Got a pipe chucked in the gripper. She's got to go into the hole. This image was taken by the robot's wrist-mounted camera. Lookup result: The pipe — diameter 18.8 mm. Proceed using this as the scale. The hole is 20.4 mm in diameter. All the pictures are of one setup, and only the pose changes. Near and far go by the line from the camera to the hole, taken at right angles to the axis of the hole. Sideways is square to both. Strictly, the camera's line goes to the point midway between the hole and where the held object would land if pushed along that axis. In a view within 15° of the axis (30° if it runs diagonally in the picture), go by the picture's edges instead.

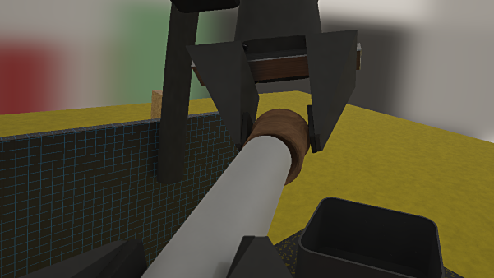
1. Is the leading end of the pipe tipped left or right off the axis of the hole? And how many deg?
2 degrees right
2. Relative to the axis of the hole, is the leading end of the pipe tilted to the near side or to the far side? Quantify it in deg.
3 degrees to the far side
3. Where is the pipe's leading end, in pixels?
[266, 159]
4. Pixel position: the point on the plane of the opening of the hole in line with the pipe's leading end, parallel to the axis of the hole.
[270, 150]

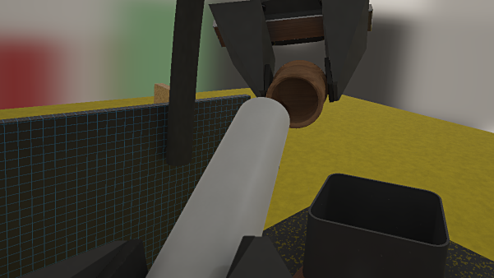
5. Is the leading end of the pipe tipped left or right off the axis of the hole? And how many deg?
5 degrees left
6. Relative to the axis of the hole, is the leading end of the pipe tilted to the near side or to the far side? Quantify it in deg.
10 degrees to the near side
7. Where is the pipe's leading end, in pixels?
[263, 120]
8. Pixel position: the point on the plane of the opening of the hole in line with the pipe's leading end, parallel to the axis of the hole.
[275, 100]

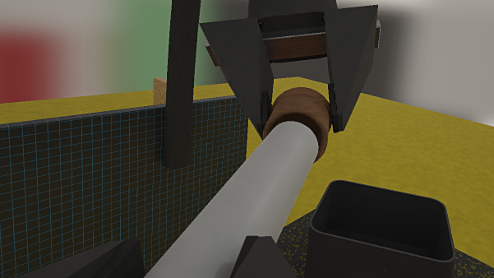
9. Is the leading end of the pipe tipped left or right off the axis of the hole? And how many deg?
9 degrees right
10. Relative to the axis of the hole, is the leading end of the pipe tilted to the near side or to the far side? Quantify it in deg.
3 degrees to the near side
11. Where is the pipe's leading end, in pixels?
[293, 145]
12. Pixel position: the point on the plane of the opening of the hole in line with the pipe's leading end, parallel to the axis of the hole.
[295, 138]

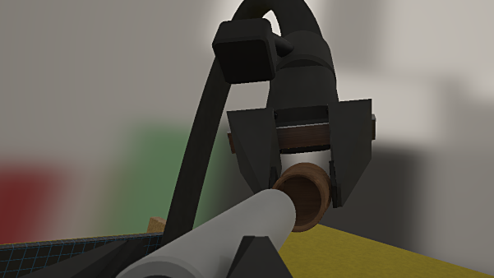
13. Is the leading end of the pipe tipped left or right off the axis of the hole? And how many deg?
0 degrees
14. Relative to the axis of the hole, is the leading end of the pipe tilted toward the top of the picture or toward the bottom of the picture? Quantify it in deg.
2 degrees down
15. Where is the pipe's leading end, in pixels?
[270, 216]
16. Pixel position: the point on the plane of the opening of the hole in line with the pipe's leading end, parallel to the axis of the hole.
[281, 203]

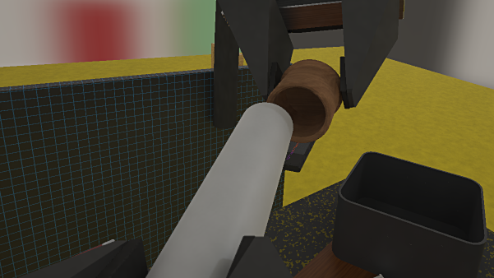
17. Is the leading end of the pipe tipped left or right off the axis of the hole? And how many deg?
8 degrees left
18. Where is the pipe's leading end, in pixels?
[267, 125]
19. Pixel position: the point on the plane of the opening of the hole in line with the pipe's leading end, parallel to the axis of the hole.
[271, 120]

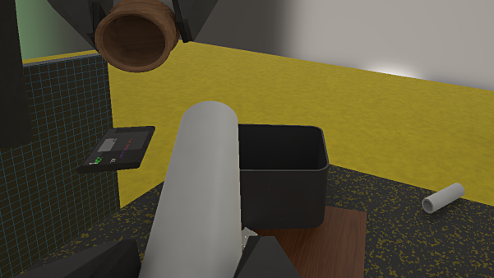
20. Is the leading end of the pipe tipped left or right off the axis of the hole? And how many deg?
2 degrees right
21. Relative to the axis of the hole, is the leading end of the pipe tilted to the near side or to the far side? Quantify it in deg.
3 degrees to the near side
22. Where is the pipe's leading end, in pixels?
[210, 124]
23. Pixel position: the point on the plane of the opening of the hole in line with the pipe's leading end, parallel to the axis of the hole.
[210, 89]

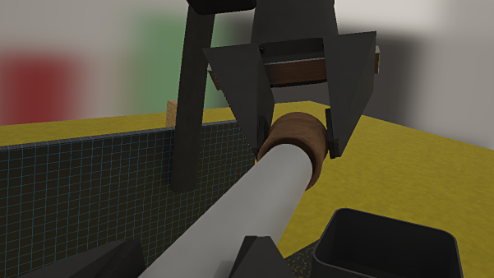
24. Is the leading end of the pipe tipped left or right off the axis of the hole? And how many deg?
7 degrees right
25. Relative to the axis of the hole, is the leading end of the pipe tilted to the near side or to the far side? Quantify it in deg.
2 degrees to the far side
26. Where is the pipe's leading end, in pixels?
[287, 168]
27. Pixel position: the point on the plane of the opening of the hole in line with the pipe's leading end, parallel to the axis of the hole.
[289, 164]

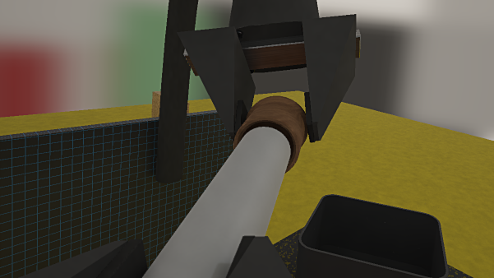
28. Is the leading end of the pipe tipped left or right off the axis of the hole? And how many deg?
0 degrees
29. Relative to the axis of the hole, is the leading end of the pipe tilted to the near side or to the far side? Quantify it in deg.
0 degrees
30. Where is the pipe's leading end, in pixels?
[265, 150]
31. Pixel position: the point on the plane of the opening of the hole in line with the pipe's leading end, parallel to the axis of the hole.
[266, 148]
